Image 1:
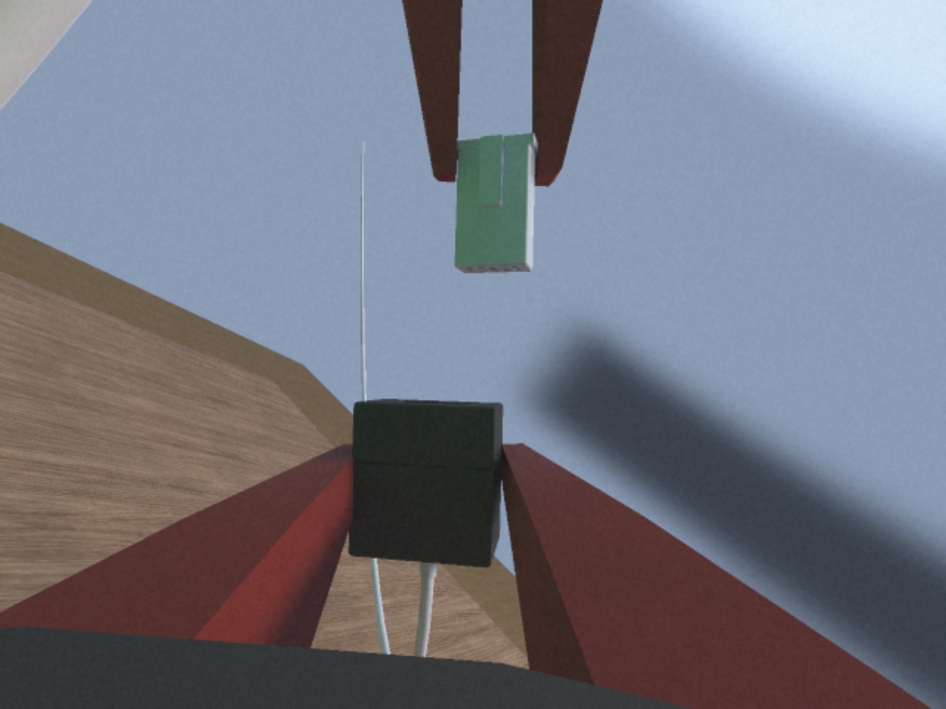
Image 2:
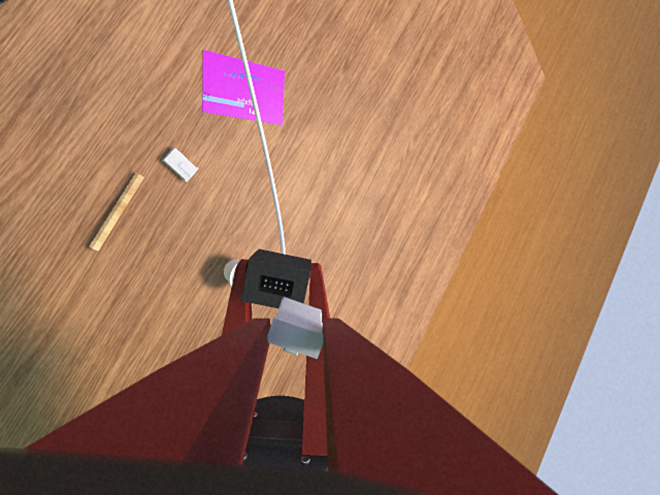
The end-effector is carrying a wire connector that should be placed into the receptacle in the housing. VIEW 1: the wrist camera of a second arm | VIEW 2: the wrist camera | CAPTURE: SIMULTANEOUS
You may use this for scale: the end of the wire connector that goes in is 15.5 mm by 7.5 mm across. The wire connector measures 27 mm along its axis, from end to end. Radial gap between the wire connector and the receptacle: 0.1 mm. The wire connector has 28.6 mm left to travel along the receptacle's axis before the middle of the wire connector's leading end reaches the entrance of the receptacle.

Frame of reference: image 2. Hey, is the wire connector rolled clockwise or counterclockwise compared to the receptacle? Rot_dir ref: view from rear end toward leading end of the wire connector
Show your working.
Across its leading end, its midline runs from (279, 305) to (318, 318)
Matched to the receptacle, that would run from (279, 308) to (319, 316)
So it's rolled about 8° clockwise
Answer: Clockwise

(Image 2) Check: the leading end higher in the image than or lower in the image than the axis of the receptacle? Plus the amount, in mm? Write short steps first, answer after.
Leading end at (299, 312), receptacle at (275, 286)
Gap along the axis ≈ 28.6 mm
Pushed straight in, it lands at (301, 292)
Its miss has a component of 6.8 px down in the image
Scale that way ≈ 2.16 px/mm
Offset = 6.8 / 2.16 = 3.1 mm
Answer: 3.1 mm lower

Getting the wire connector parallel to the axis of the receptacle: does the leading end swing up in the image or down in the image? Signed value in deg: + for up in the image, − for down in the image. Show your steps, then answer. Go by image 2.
Leading end at (299, 312)
20 mm back along its center line: (296, 330)
If it were straight, that would be at (296, 330)
The difference has a component of 0.0 px up in the image
At about 2.95 px/mm, that's 0.0 / 2.95 = 0.0 mm
Its rear end leans asin(0.0 / 20) = 0° that way
Answer: 0

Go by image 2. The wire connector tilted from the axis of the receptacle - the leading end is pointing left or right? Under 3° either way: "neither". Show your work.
Leading end at (299, 312)
20 mm back along its center line: (296, 330)
If it were straight, that would be at (296, 330)
The difference has a component of 0.0 px left
At about 3.07 px/mm, that's 0.0 / 3.07 = 0.0 mm
Its rear end leans asin(0.0 / 20) = 0° that way
Answer: neither

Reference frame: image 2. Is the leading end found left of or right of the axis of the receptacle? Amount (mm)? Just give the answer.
11.9 mm right

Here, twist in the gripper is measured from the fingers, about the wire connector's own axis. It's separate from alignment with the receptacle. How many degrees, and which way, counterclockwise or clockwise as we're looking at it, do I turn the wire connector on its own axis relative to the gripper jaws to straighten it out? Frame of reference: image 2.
20 degrees counterclockwise

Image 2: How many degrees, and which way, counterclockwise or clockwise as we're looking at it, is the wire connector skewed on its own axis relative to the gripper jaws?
20 degrees clockwise
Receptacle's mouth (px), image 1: (433, 402)
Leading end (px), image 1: (493, 269)
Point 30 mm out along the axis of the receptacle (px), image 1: (437, 263)
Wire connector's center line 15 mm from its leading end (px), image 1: (495, 199)
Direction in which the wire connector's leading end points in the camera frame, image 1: [-0.03, 1.00, -0.04]
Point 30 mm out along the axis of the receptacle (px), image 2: (267, 305)
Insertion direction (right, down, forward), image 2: [-0.01, -0.14, 0.99]
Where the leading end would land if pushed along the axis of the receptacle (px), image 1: (490, 404)

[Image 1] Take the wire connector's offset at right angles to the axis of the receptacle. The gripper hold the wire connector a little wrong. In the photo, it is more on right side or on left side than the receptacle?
Right side
